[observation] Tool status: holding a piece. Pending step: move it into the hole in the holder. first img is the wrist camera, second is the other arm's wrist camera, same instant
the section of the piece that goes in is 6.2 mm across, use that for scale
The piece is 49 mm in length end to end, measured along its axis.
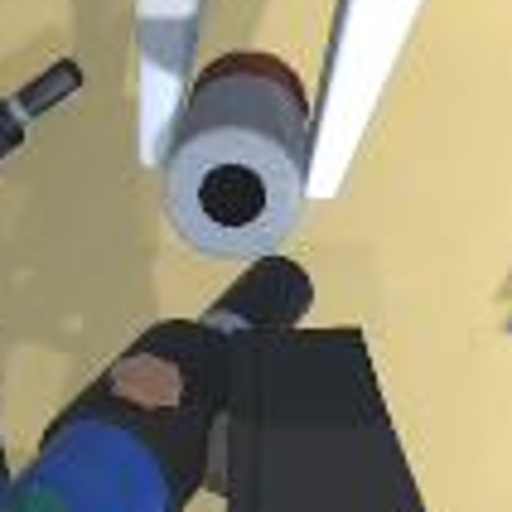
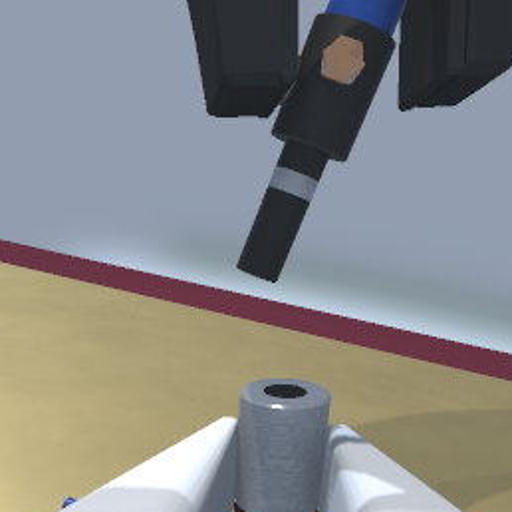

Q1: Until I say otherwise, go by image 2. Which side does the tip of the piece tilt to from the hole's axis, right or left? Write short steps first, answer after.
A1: Tip at x=255, y=275
30 mm back along its center line: x=352, y=38
If it were straight, that would be at x=270, y=20
The difference has a component of 84.3 px right
At about 8.38 px/mm, that's 84.3 / 8.38 = 10.1 mm
Its back end leans asin(10.1 / 30) = 20° that way, so its tip points left
=> left

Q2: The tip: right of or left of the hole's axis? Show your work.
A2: Tip at x=255, y=275, hole at x=285, y=391
Gap along the axis ≈ 16.4 mm
Pushed straight in, it lands at x=249, y=387
Its miss has a component of 36.0 px left
Scale that way ≈ 6.76 px/mm
Offset = 36.0 / 6.76 = 5.3 mm
=> left

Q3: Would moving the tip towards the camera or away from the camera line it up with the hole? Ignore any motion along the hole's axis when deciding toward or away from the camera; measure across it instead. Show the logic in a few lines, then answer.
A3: Image 2: tip at x=255, y=275, hole at x=285, y=391
Image 1: tip at x=280, y=286, hole at x=232, y=195
Let g be the gap along the axis, d the offset away from image 2's camera, and s the offset to the right in image 2
s ≈ -5.3 mm
In image 2 it looks 15.9 mm out along the axis: 0.95 g + 0.32 d + 0.01 s = 15.9
In image 1 it looks 6.8 mm out along the axis: 0.35 g + 0.94 d + 0.01 s = 6.8
Solving: g = 16.4 mm, d = 1.2 mm
=> towards

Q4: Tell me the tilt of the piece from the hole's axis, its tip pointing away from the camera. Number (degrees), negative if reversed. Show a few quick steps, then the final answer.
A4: If it were straight, the piece would be seen about 80° from end-on
It's seen about 87° from end-on
Its back end leans 87 - 80 = 7° away from the camera, so its tip points towards the camera
=> -7

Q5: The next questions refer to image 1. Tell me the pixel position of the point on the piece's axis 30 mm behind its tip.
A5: x=111, y=472

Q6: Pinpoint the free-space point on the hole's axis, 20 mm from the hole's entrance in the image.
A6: x=217, y=280

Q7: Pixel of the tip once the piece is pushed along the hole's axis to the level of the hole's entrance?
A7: x=286, y=216

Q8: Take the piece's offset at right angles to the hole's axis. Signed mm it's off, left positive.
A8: -5.3 mm

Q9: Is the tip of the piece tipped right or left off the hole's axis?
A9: right
